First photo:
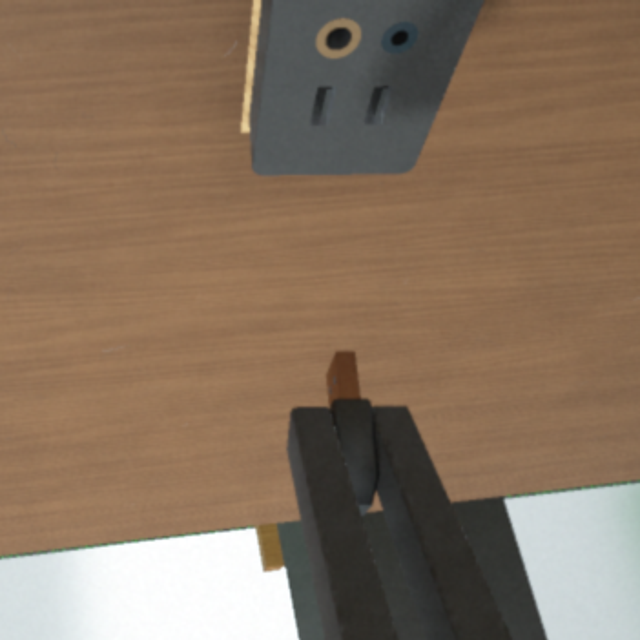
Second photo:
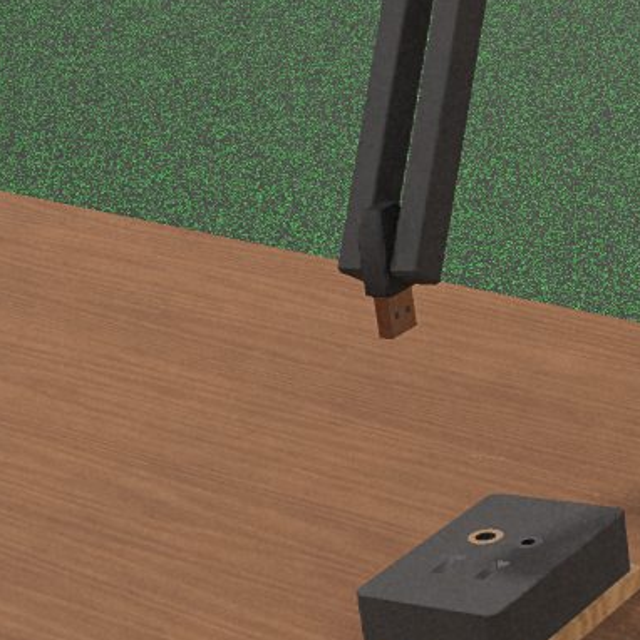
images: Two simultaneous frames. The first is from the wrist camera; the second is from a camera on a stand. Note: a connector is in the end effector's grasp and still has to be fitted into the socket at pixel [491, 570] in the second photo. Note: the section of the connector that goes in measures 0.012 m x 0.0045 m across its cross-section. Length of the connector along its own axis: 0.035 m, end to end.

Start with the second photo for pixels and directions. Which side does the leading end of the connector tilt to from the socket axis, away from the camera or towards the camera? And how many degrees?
0 degrees
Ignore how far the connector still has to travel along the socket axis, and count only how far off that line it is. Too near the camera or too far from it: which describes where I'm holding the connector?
Too far from it.
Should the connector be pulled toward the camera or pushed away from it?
pulled
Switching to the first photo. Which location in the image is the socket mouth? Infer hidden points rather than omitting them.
(378, 106)
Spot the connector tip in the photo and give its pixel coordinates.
(340, 363)
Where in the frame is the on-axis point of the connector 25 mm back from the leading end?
(351, 465)
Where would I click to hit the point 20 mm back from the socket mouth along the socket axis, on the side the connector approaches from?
(387, 166)
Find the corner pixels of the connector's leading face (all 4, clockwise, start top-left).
(335, 350), (355, 350), (344, 374), (325, 375)
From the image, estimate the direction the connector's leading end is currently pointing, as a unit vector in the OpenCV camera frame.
[-0.02, -0.93, 0.37]
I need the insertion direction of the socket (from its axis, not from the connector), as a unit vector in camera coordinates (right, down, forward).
[-0.02, -0.93, 0.37]
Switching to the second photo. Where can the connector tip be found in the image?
(398, 332)
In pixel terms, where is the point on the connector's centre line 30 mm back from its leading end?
(382, 224)
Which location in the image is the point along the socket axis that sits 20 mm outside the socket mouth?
(482, 504)
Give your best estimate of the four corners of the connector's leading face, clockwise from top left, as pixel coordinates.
(379, 338), (403, 324), (417, 325), (392, 339)
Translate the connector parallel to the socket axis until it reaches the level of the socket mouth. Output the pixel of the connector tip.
(433, 572)
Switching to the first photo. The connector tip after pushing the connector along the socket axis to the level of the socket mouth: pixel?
(314, 125)
